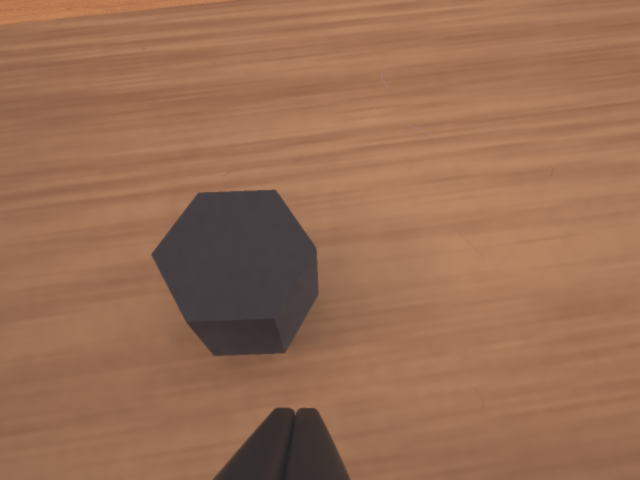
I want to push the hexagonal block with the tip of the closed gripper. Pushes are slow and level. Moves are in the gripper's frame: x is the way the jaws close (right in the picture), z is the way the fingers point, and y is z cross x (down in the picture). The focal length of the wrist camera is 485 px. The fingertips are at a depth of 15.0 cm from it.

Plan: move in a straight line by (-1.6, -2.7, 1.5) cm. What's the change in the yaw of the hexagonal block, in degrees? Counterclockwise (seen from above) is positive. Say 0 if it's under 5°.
0
